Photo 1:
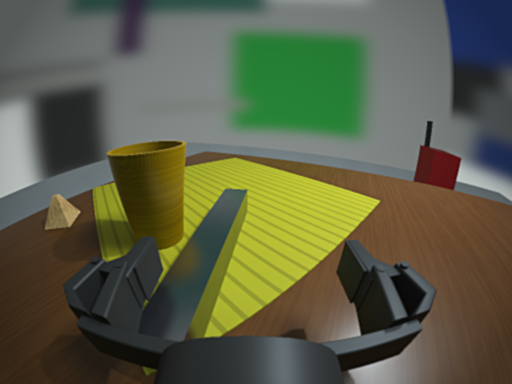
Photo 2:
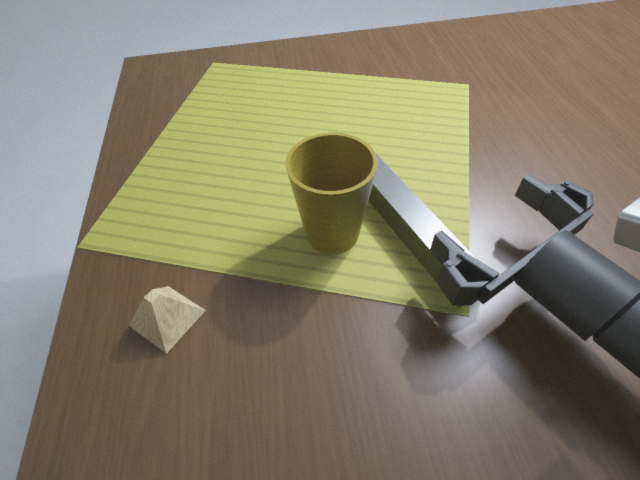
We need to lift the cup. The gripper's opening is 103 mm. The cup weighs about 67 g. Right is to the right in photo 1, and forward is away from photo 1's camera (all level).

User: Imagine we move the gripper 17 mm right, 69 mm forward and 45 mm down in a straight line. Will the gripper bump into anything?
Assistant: Yes.
